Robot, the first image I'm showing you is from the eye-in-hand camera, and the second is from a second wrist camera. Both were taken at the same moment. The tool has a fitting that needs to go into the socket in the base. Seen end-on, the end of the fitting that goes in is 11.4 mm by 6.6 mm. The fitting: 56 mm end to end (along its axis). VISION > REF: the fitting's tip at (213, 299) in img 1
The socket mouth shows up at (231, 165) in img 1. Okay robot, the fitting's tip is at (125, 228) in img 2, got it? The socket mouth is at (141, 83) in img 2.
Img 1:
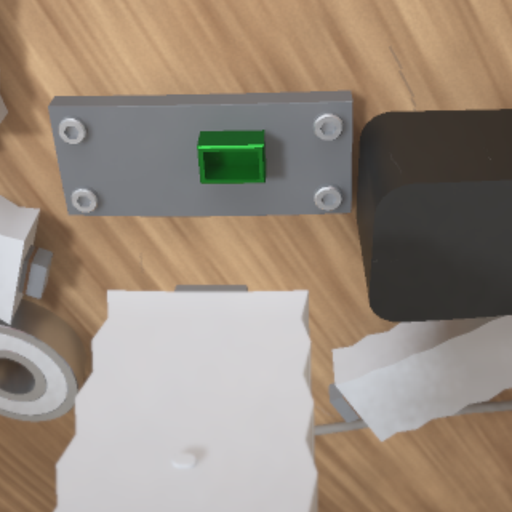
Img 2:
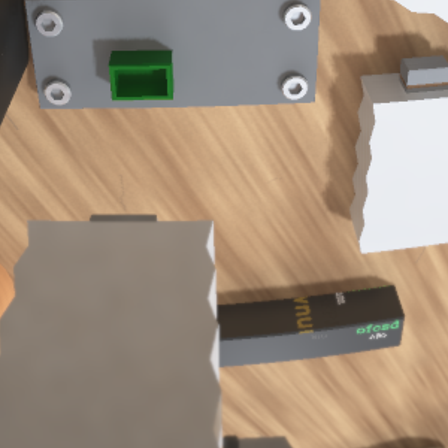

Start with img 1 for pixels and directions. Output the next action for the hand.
Move the fitting 2.5 mm further from the camera. Then guide it straight in.

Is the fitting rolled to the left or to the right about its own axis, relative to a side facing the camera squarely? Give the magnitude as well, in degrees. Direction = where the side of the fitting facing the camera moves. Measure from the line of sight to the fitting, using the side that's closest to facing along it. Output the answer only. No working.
Left, 10°
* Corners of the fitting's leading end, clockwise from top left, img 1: (177, 284), (245, 284), (248, 313), (182, 313)
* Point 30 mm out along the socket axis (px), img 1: (221, 249)
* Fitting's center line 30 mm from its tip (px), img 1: (196, 445)
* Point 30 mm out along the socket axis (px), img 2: (131, 159)
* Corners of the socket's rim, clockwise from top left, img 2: (113, 69), (166, 68), (167, 96), (116, 97)
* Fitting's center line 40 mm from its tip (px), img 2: (104, 421)
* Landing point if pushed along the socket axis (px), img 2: (141, 92)
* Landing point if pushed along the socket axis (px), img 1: (231, 155)
